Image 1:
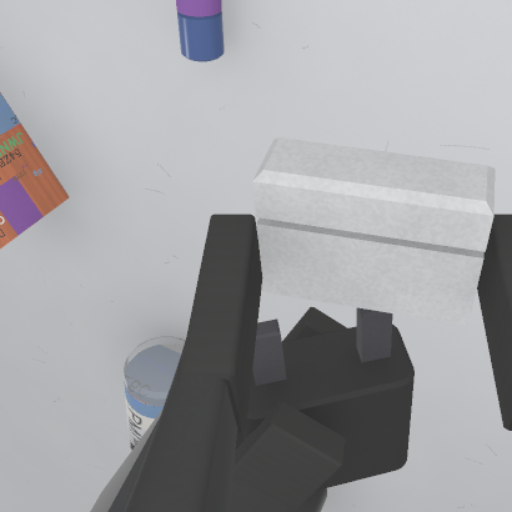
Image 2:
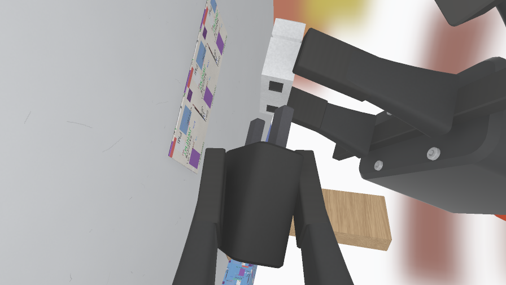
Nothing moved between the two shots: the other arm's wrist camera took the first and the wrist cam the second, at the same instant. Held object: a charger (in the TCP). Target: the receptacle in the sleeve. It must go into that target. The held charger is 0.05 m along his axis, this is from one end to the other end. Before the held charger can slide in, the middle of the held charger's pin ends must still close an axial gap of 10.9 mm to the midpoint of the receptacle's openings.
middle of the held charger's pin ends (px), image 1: (319, 316)
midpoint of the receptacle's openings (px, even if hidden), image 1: (368, 284)
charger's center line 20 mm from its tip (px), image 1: (323, 378)
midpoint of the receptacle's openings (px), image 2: (273, 99)
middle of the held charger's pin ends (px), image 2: (270, 114)
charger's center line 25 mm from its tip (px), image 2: (255, 179)
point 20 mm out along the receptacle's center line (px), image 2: (263, 143)
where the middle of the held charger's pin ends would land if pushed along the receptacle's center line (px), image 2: (276, 89)
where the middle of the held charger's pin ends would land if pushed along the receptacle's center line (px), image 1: (319, 277)
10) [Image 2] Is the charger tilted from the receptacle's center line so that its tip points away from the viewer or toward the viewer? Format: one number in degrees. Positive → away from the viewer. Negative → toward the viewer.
-3
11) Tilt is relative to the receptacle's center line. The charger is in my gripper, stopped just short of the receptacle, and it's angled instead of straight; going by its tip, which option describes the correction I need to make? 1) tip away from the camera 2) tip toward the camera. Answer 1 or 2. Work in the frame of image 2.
1
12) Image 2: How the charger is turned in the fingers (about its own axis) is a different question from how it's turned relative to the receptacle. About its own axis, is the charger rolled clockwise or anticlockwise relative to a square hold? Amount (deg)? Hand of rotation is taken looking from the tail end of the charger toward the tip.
22° clockwise
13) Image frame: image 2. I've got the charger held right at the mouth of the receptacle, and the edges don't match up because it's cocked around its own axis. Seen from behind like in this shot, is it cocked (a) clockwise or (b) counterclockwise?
a
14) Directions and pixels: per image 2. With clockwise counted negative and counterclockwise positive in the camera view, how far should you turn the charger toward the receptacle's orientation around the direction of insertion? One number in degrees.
+25°
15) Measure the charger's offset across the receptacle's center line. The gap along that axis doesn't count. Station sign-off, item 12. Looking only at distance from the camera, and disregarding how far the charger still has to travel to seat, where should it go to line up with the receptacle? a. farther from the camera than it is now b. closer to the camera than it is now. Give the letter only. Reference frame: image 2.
a
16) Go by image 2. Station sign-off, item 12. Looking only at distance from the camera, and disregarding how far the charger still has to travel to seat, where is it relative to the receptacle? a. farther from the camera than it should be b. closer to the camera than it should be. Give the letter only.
b
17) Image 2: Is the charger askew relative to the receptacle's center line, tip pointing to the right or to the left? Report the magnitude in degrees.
0°
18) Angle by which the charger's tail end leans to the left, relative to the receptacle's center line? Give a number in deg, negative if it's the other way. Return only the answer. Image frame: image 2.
0
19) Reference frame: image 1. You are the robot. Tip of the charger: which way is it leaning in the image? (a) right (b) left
b
